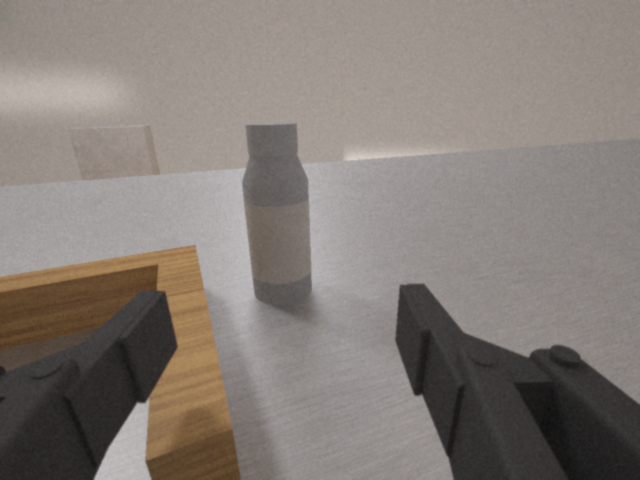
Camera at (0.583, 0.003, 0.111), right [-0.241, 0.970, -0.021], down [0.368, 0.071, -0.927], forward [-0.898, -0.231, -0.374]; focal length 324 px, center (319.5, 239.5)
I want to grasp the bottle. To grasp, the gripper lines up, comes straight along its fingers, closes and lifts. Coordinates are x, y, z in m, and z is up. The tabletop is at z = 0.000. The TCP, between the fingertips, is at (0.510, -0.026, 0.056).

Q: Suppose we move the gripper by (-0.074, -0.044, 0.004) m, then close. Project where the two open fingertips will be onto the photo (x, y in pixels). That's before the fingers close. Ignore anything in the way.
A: (190, 218) and (314, 215)

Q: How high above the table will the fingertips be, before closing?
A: 0.060 m

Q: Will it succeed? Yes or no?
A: No
